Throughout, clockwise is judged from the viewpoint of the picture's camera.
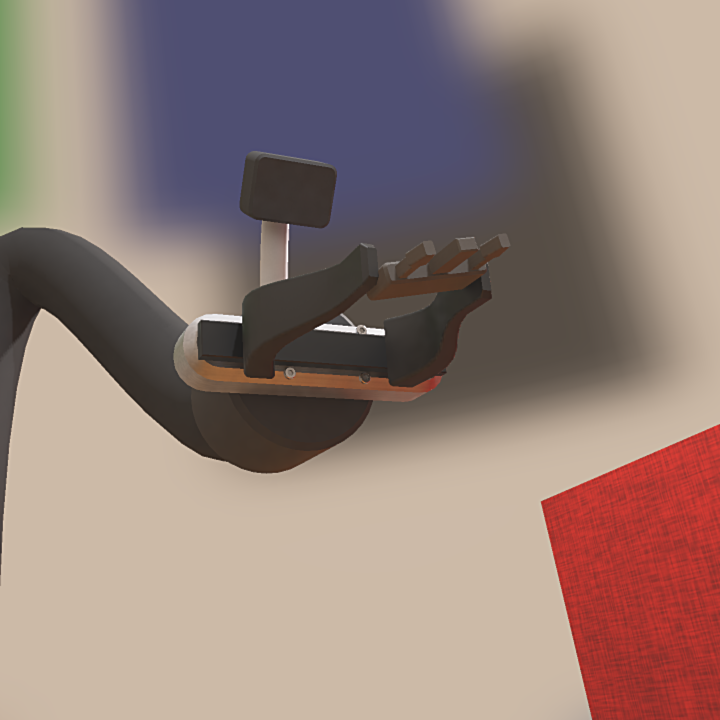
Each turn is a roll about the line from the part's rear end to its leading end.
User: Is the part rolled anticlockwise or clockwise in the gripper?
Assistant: Anticlockwise
